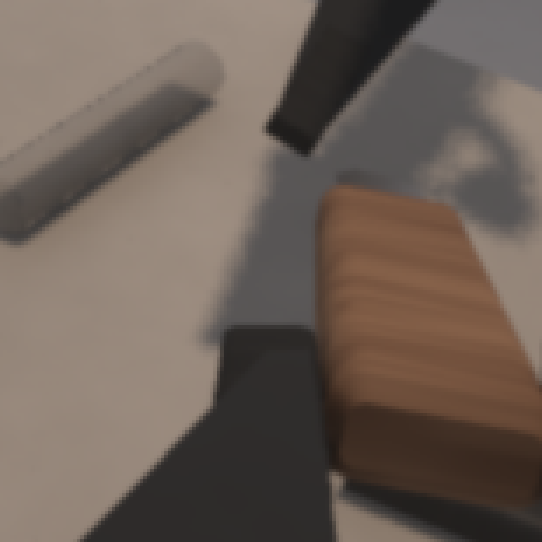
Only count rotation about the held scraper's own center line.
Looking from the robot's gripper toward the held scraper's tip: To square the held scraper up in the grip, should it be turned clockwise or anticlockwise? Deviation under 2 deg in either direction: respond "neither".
Anticlockwise
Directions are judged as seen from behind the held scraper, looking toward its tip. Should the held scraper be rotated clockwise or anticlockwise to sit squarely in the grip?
Anticlockwise
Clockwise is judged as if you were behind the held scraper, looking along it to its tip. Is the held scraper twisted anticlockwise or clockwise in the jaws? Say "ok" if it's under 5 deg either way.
Clockwise
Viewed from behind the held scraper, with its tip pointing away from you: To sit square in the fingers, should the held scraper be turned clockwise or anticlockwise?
Anticlockwise
